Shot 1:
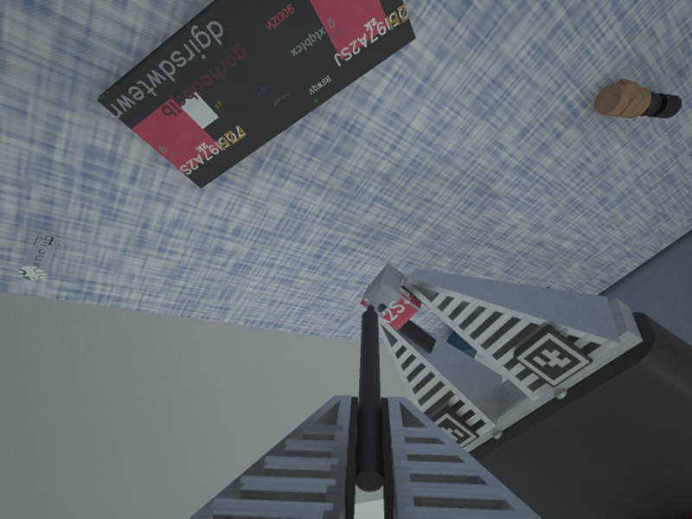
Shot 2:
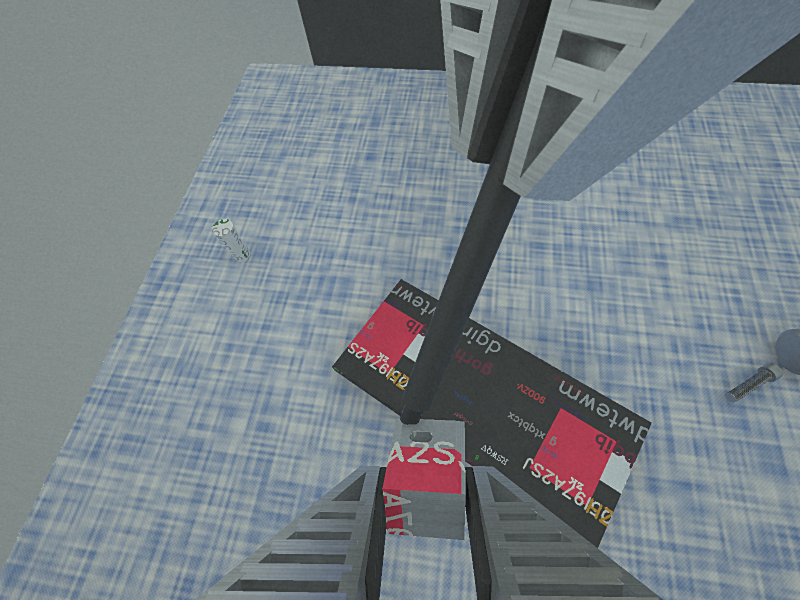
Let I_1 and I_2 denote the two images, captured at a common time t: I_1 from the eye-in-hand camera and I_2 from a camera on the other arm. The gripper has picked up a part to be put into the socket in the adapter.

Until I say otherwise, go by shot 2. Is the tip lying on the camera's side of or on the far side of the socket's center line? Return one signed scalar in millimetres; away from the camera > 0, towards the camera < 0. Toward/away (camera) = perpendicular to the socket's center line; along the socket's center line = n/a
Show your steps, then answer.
Shot 2: tip at (409, 419), socket at (421, 436)
Shot 1: tip at (370, 309), socket at (381, 308)
Let g be the gap along the axis, d the offset away from shot 2's camera, and s the offset to the right in shot 2
s ≈ -2.4 mm
In shot 2 it looks 3.7 mm out along the axis: 0.71 g + 0.7 d + 0.01 s = 3.7
In shot 1 it looks -4.0 mm across the axis (right is positive): -0.98 d + 0.18 s = -4.0
Solving: g = 1.7 mm, d = 3.6 mm
Answer: 3.6
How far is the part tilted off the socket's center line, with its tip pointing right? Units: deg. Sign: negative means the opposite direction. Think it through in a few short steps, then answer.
Tip at (409, 419)
50 mm back along its center line: (490, 217)
If it were straight, that would be at (396, 195)
The difference has a component of 89.7 px right
At about 6.09 px/mm, that's 89.7 / 6.09 = 14.7 mm
Its rear end leans asin(14.7 / 50) = 17° that way, so its tip points left
Answer: -17
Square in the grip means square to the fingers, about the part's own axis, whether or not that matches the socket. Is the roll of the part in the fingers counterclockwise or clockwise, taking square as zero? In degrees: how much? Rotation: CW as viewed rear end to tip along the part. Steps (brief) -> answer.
Across its tip, its midline runs from (399, 419) to (418, 419)
Square in the fingers, that would run from (400, 421) to (417, 417)
So it's rolled about 15° clockwise
Answer: 15° clockwise
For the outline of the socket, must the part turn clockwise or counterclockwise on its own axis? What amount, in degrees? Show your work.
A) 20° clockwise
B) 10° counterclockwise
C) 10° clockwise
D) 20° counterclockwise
Across its tip, its midline runs from (399, 419) to (418, 419)
Matched to the socket, that would run from (399, 416) to (419, 422)
So it's rolled about 20° counterclockwise
Answer: A
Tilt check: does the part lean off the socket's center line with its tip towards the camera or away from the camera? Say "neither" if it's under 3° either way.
Away
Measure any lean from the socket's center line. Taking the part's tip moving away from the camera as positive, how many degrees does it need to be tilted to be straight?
-8°
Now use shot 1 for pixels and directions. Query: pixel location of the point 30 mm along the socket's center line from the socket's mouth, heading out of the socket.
(360, 360)
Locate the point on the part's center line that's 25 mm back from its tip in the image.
(369, 342)
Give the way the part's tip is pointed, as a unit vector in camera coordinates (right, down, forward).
[0.05, -0.33, 0.94]
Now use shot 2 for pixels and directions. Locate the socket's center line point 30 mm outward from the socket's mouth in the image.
(416, 315)
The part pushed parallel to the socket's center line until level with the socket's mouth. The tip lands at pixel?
(409, 425)
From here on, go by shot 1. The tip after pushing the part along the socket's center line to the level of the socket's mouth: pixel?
(371, 307)
